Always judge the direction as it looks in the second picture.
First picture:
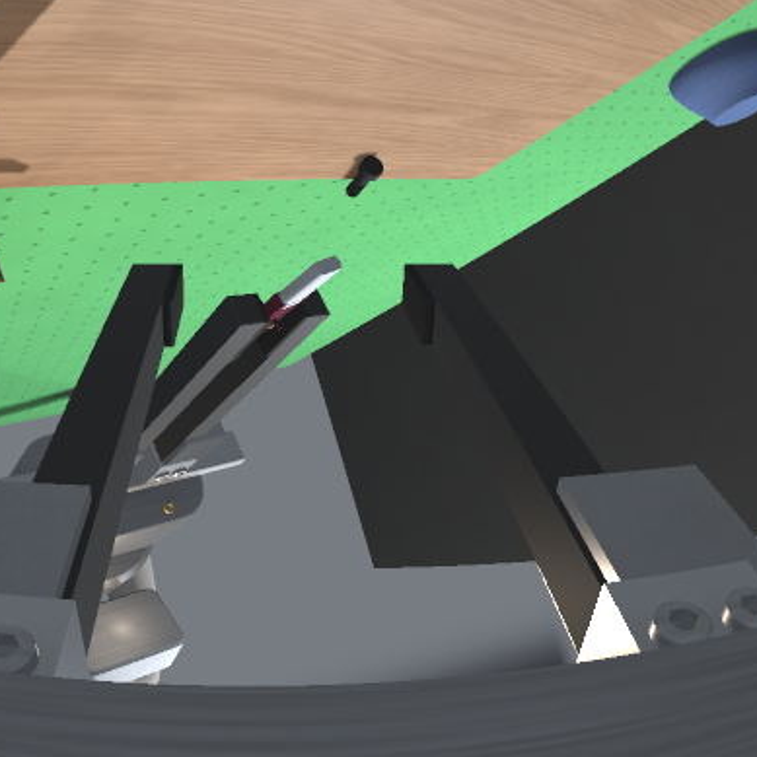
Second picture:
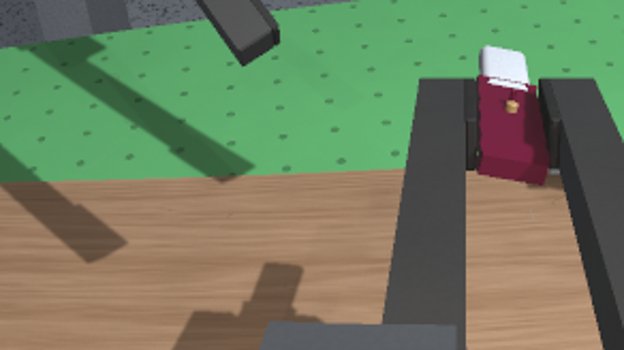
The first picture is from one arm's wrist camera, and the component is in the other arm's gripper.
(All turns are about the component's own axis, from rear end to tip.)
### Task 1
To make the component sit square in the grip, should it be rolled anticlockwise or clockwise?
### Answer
Anticlockwise
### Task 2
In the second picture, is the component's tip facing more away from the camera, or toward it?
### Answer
Away
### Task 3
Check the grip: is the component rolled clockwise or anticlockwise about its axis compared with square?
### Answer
Clockwise
